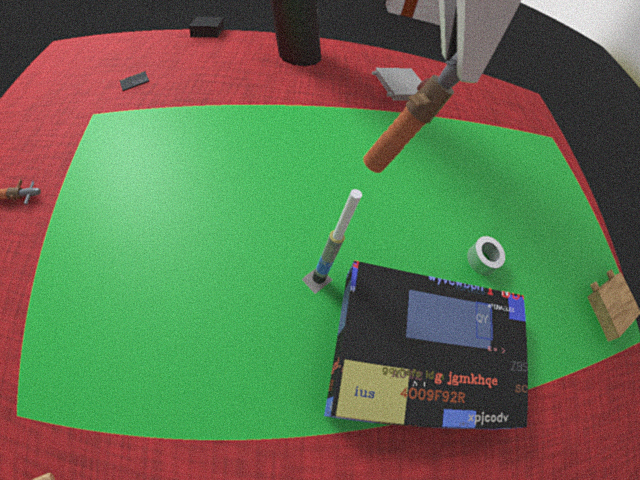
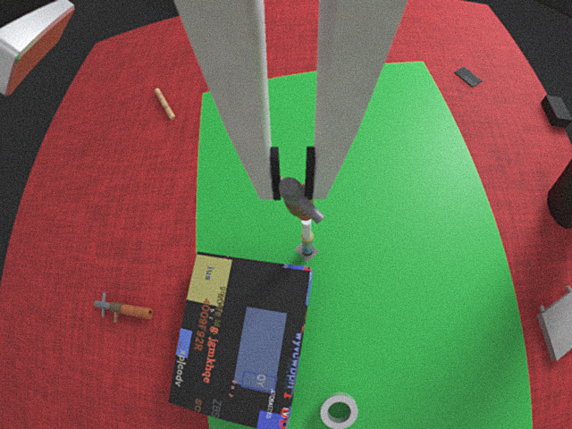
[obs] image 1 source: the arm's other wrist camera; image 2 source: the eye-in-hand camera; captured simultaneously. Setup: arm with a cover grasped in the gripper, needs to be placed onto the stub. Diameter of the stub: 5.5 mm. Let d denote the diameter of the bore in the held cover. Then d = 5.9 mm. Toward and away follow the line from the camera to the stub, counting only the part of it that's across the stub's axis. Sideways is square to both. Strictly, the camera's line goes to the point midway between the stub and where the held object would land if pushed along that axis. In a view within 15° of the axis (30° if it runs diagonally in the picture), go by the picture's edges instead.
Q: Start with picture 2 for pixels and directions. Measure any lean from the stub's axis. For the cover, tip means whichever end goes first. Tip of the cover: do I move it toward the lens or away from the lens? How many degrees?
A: Toward the lens, 13°

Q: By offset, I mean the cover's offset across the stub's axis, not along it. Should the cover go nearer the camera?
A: No

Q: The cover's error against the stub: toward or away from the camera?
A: Toward

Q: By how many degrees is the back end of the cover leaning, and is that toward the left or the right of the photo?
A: 4°, toward the left.

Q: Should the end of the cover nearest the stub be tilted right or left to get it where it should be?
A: left

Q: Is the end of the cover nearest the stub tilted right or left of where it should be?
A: right
